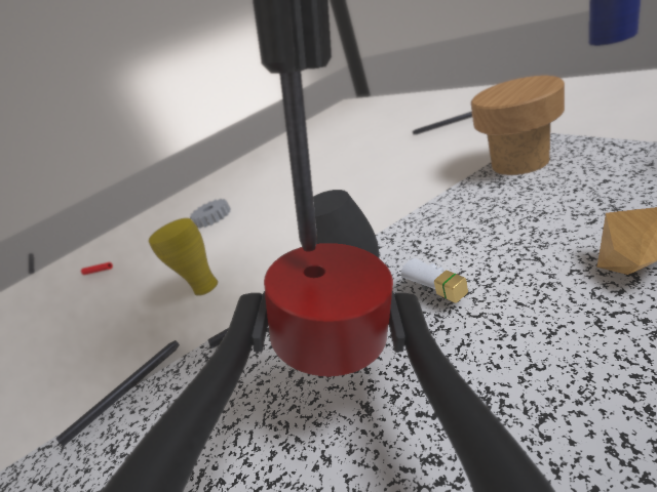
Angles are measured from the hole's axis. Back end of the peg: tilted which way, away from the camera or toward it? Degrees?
Away from the camera, 5°
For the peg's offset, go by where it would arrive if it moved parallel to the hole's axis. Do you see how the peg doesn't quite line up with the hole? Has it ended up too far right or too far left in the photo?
It's ended up too far left.
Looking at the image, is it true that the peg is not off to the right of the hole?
Yes
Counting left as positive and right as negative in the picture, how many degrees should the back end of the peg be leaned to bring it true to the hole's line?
-4°
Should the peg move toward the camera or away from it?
toward
